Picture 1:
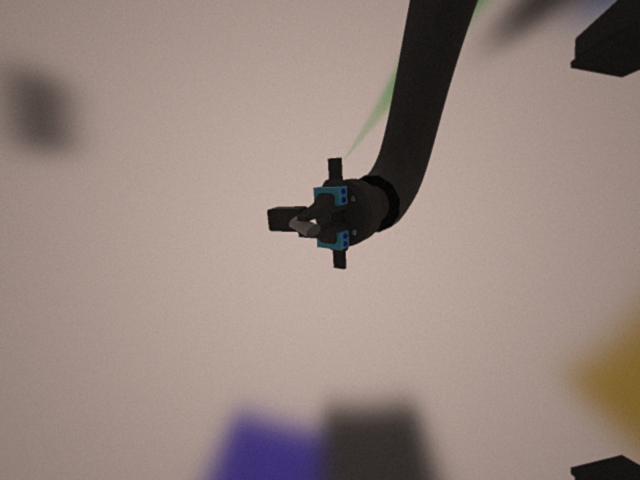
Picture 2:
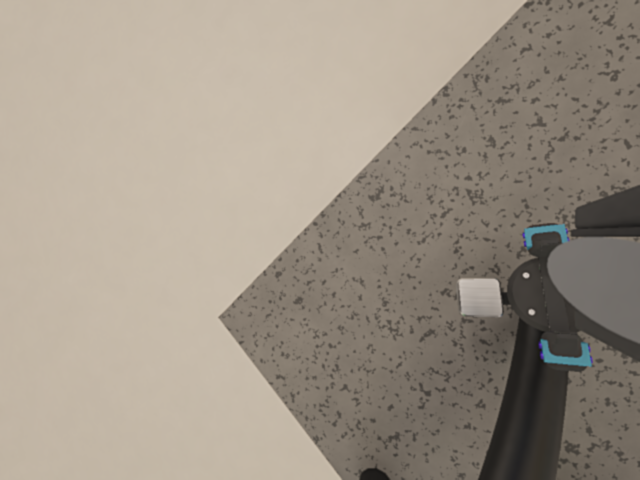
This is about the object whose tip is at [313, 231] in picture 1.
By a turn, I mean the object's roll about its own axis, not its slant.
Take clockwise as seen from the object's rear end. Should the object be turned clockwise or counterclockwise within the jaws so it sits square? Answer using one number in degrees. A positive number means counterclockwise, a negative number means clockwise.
30
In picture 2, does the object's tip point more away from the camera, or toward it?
away
